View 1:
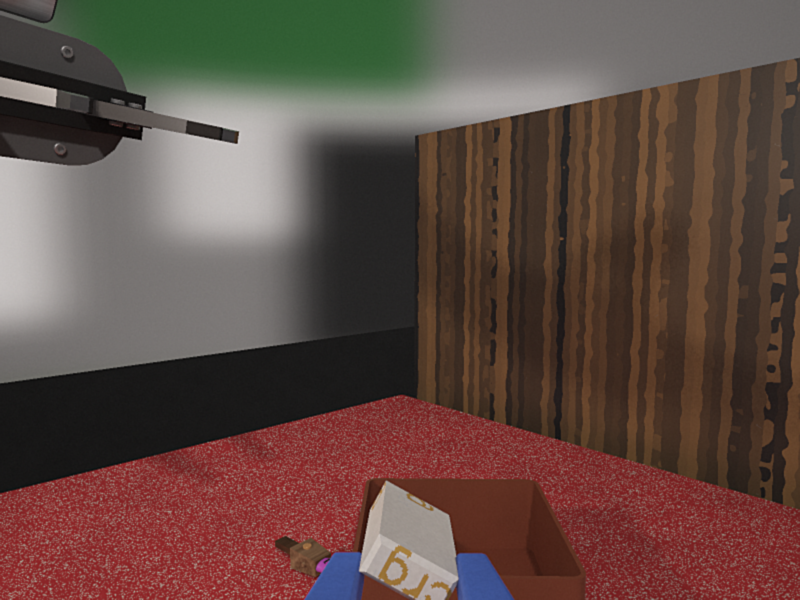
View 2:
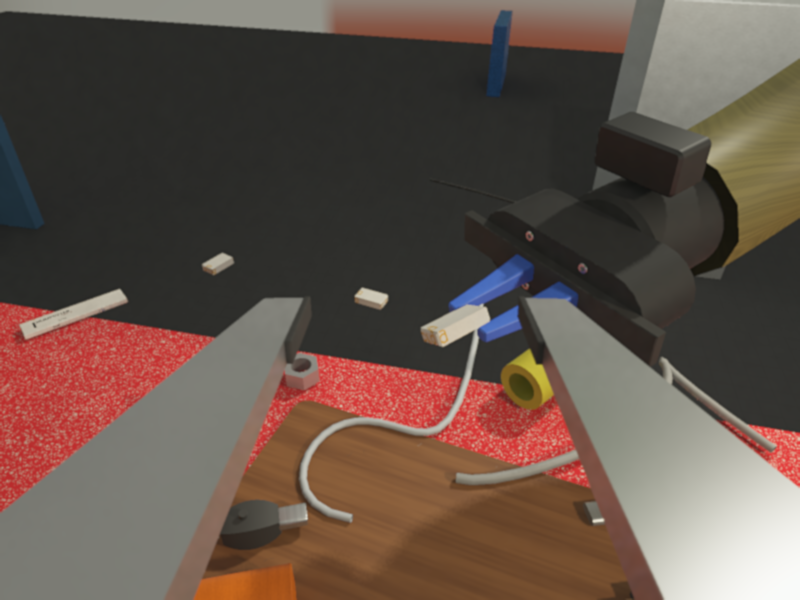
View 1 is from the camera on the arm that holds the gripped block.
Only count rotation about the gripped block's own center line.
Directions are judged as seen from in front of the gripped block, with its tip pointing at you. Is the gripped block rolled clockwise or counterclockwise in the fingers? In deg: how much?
Counterclockwise, 29 degrees
